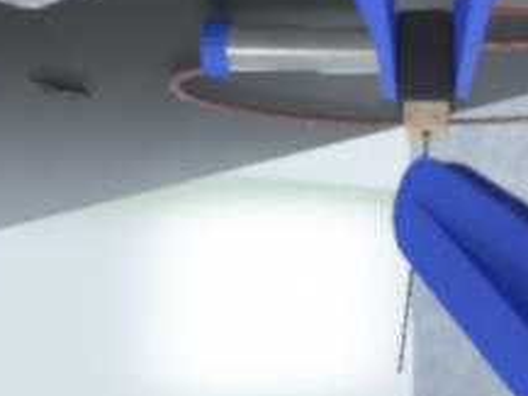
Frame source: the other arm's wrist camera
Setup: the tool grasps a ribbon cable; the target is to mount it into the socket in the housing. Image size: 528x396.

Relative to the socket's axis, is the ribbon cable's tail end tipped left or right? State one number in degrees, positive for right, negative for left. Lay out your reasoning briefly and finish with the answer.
Tip at [426, 139]
30 mm back along its center line: [409, 289]
If it were straight, that would be at [429, 291]
The difference has a component of 20.2 px left
At about 5.11 px/mm, that's 20.2 / 5.11 = 4.0 mm
Its tail end leans asin(4.0 / 30) = 8° that way, so its tip points right
Answer: -8

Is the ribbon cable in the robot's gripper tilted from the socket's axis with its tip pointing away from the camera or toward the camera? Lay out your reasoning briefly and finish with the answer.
If it were straight, the ribbon cable would be seen about 79° from end-on
It's seen about 86° from end-on
Its tail end leans 86 - 79 = 7° away from the camera, so its tip points toward the camera
Answer: toward

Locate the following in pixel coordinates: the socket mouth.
[426, 134]

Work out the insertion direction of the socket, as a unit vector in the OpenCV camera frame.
[-0.02, -0.98, 0.19]

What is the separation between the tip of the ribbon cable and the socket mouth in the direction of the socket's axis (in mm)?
1.5 mm

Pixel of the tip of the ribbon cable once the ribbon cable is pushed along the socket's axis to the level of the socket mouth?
[426, 131]
